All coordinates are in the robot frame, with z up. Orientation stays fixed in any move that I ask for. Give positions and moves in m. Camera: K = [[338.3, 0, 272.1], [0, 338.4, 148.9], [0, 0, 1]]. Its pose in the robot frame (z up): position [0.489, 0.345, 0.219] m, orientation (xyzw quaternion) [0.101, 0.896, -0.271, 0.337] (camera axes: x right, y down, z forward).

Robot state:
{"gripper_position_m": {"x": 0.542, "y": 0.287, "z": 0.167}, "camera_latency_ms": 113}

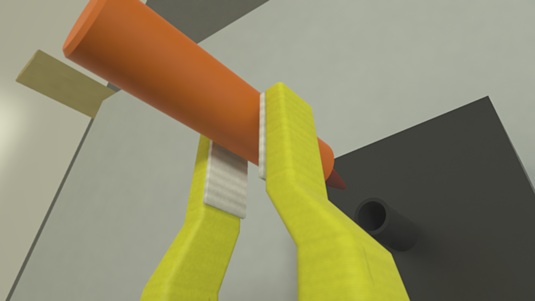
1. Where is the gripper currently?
{"x": 0.542, "y": 0.287, "z": 0.167}

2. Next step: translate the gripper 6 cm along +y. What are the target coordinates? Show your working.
Now at {"x": 0.542, "y": 0.287, "z": 0.167}
Move by {"x": 0.000, "y": 0.060, "z": 0.000}
x: 0.542 + 0.000 = 0.542
y: 0.287 + 0.060 = 0.347
z: 0.167 + 0.000 = 0.167
So: {"x": 0.542, "y": 0.347, "z": 0.167}

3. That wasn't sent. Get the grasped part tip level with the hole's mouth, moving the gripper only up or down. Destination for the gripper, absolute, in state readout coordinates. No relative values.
{"x": 0.542, "y": 0.287, "z": 0.152}
